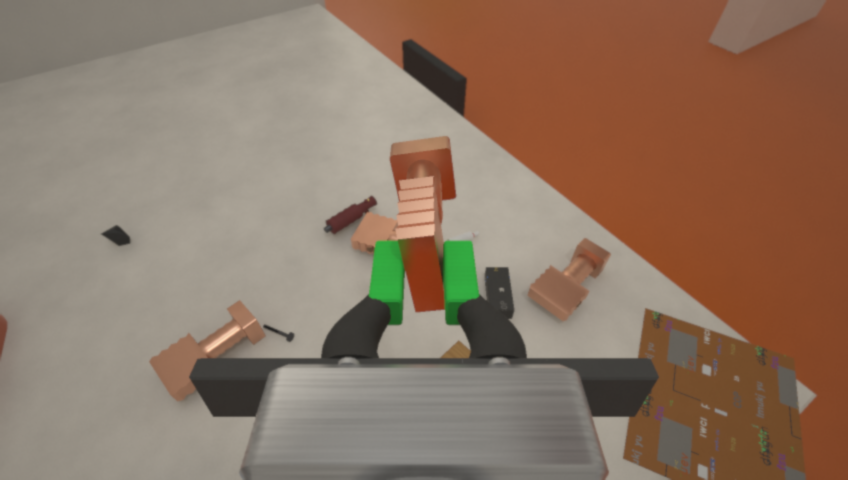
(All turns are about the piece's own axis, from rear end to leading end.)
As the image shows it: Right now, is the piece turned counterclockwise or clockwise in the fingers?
Counterclockwise

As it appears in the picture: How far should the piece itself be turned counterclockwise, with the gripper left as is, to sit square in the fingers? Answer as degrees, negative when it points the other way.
-9

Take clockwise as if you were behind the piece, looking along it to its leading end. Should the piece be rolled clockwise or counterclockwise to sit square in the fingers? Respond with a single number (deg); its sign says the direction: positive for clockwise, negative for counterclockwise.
9
